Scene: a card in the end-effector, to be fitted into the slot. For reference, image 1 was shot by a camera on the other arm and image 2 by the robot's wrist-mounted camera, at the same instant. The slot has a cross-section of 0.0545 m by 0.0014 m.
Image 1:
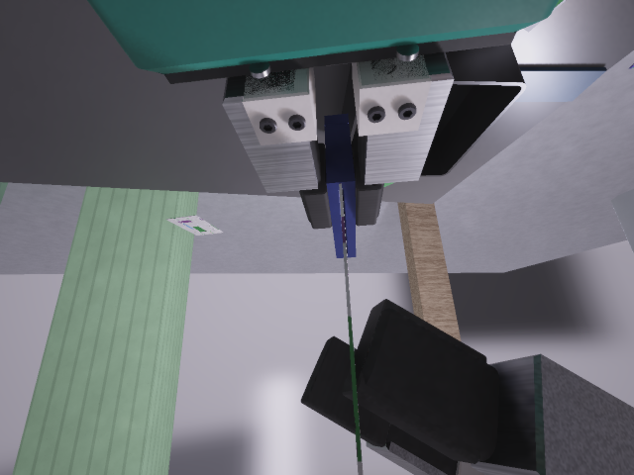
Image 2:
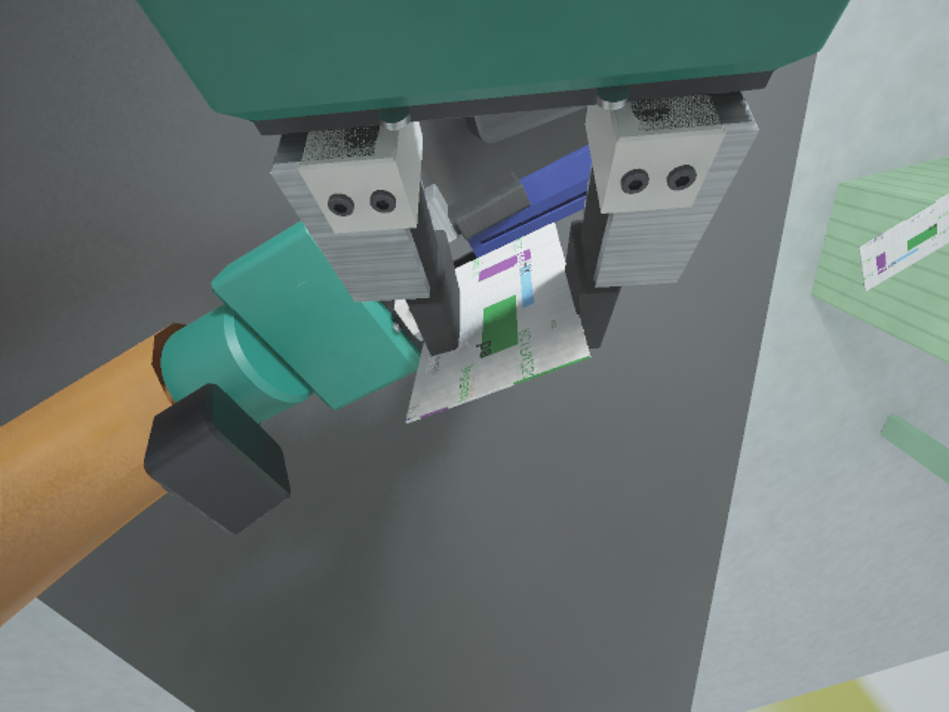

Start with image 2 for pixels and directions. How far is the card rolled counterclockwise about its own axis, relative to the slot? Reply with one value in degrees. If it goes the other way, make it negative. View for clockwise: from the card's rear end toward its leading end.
0

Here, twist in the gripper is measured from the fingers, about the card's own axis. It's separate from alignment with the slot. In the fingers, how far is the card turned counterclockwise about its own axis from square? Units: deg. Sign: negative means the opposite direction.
23

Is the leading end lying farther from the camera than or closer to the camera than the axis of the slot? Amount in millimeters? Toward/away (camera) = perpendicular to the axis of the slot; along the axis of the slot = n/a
7.3 mm farther

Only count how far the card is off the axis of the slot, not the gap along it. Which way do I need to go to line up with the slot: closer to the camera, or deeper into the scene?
Closer to the camera.

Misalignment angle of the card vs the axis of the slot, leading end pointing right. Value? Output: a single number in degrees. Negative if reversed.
0
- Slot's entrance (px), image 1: [344, 227]
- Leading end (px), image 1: [343, 228]
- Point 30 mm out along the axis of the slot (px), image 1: [348, 285]
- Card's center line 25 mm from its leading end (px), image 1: [348, 288]
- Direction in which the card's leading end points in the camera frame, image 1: [-0.01, -0.84, 0.54]
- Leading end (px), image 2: [494, 251]
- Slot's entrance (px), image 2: [537, 217]
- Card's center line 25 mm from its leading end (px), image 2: [493, 280]
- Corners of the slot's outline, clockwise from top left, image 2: [482, 241], [595, 187], [596, 190], [483, 244]
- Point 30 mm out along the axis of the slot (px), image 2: [542, 246]
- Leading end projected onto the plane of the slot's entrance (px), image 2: [494, 237]
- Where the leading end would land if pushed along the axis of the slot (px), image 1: [341, 201]
